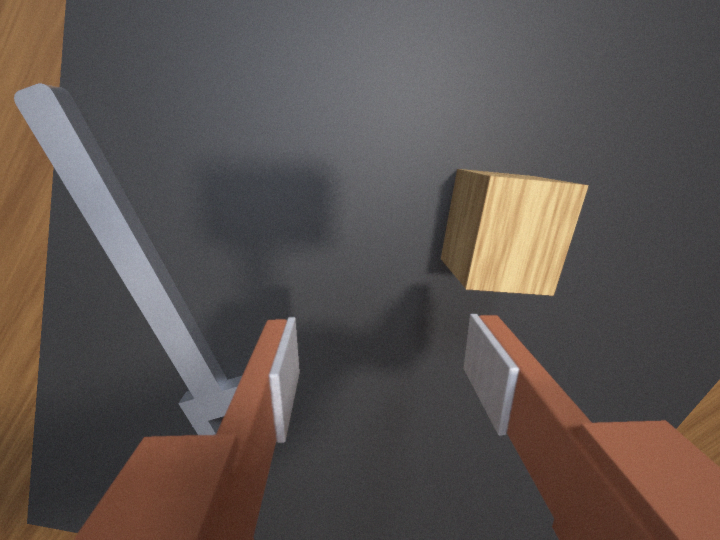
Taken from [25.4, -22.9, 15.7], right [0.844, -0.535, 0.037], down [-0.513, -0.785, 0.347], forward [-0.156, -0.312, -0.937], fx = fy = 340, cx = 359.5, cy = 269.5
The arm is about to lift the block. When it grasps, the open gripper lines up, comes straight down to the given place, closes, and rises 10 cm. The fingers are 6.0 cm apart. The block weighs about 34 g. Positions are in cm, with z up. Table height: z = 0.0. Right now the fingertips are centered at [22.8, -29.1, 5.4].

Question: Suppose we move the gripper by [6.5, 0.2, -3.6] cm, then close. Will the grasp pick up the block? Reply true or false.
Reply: true
